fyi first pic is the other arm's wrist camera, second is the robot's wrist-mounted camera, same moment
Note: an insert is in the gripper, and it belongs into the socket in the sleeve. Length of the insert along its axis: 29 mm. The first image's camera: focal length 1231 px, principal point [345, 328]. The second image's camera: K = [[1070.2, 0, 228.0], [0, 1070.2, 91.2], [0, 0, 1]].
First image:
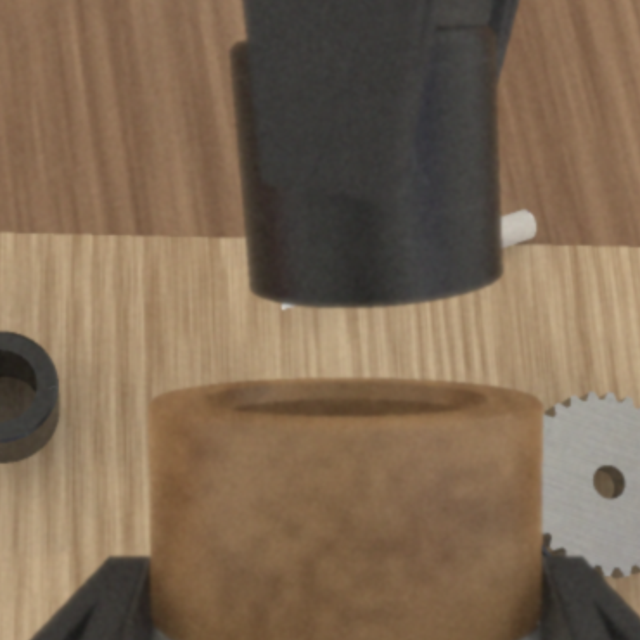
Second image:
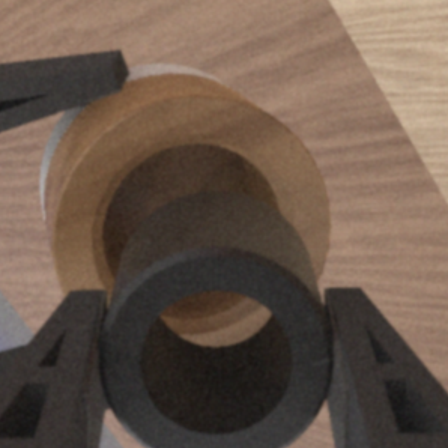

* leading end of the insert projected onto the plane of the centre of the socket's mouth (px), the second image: [197, 257]
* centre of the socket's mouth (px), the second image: [195, 235]
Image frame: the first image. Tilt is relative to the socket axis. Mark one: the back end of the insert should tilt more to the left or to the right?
right
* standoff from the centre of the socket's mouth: 15 mm
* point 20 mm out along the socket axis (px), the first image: [345, 233]
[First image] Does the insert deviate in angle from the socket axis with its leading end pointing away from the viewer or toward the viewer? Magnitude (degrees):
11° away
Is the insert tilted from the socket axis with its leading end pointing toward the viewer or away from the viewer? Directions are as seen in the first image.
away
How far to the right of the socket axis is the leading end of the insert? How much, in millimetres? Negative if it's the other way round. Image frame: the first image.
4
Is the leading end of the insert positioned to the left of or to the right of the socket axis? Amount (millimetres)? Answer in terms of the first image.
4 mm right
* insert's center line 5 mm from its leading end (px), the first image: [373, 235]
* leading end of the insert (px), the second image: [215, 286]
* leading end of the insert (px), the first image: [375, 276]
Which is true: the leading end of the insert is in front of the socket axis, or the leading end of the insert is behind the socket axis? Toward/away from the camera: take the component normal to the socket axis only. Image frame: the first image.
in front
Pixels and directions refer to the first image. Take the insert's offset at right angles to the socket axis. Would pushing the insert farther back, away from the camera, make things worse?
No
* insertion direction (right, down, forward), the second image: [-0.22, -0.16, 0.96]
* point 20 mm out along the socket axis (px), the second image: [221, 274]
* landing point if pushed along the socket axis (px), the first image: [375, 398]
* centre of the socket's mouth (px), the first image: [345, 397]
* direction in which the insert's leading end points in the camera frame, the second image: [-0.01, -0.17, 0.99]
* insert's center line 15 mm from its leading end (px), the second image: [216, 323]
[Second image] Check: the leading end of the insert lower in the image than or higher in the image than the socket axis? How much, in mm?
4 mm lower
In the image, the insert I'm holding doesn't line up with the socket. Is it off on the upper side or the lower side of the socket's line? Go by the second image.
lower
